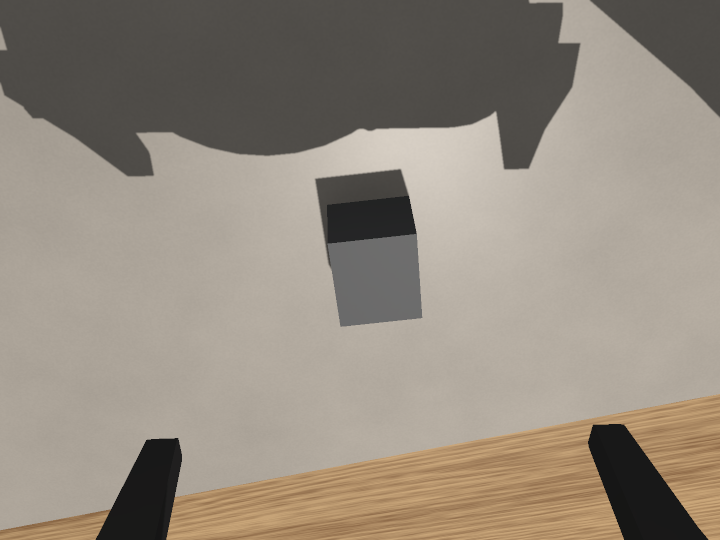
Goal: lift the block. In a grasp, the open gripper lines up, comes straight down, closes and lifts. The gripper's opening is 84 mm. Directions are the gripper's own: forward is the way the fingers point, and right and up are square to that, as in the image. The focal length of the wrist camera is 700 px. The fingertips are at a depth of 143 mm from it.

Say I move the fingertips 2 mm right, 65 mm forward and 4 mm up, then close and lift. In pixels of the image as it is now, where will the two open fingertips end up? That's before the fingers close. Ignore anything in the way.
(223, 251) and (527, 244)

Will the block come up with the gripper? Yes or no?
Yes

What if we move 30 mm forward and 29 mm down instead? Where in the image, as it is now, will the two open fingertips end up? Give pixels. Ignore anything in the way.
(215, 431) and (534, 421)

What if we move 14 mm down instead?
(190, 491) and (577, 478)

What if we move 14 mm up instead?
(169, 397) and (604, 383)

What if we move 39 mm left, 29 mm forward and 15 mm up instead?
(15, 302) and (394, 293)
